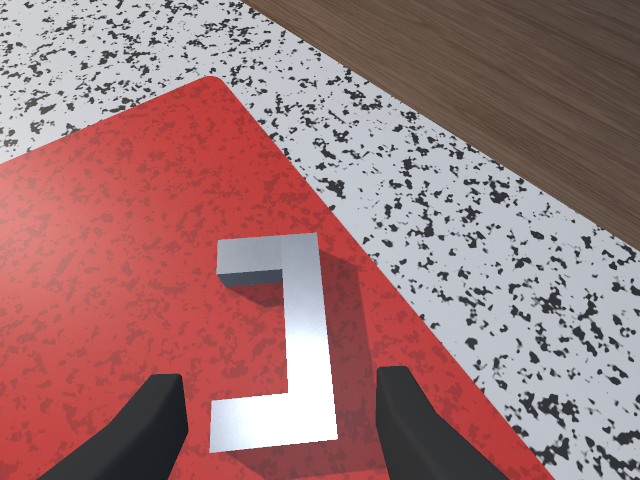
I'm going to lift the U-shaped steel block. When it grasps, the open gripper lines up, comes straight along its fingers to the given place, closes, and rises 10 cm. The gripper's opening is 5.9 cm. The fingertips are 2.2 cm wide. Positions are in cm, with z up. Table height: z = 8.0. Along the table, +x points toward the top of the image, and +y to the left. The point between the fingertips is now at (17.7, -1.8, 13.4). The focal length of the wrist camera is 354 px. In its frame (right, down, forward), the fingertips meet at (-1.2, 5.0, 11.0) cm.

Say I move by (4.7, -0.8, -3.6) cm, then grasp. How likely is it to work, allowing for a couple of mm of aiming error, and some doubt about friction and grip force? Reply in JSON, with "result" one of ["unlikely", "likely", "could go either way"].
{"result": "likely"}

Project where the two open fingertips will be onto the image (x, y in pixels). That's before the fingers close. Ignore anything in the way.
(246, 294) and (374, 290)

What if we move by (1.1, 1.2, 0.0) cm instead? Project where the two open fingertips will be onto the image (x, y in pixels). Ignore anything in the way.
(152, 366) and (335, 359)

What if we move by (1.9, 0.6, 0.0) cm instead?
(176, 342) and (353, 336)

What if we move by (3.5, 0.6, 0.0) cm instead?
(186, 294) and (353, 289)
